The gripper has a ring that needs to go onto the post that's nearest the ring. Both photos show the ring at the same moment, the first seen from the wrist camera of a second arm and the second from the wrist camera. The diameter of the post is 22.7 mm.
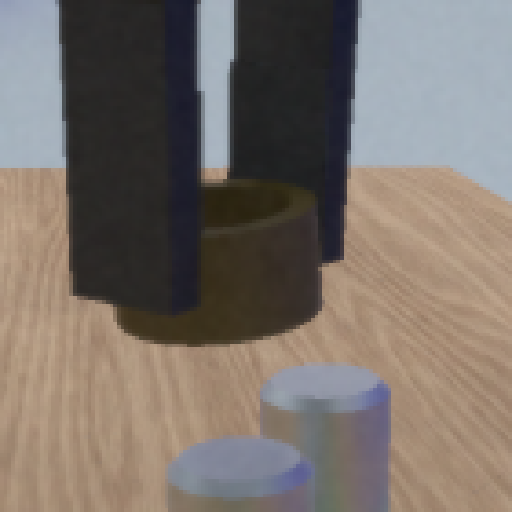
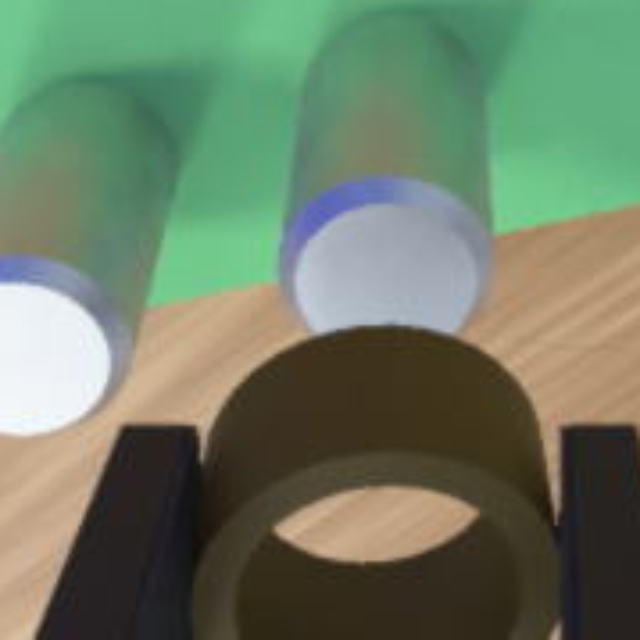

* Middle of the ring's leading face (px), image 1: (219, 312)
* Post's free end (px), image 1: (239, 457)
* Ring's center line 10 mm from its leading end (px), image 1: (213, 246)
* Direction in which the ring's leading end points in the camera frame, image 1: [0.07, 0.90, 0.43]
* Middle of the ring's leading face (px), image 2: (374, 460)
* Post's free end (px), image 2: (386, 282)
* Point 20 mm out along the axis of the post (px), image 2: (380, 414)
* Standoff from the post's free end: 22.4 mm
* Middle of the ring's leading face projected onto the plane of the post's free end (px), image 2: (381, 307)
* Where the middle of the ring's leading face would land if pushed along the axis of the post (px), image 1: (224, 453)
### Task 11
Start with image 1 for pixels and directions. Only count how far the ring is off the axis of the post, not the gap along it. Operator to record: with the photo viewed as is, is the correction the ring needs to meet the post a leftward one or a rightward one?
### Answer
Rightward
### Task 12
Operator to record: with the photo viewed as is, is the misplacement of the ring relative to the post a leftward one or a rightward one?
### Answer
Leftward
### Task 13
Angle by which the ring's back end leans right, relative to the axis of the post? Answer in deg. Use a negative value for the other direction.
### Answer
-3
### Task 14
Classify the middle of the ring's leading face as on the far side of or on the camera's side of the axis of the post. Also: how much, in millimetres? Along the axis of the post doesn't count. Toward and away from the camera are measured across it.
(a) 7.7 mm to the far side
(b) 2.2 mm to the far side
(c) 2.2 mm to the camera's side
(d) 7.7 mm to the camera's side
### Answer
b
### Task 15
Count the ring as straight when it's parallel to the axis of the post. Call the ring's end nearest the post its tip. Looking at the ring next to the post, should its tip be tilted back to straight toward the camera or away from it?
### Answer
Its tip should be tilted back toward the camera.
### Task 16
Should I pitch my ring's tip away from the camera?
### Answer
No.
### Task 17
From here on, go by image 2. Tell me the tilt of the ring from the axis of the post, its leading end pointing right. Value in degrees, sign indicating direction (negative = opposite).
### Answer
-3
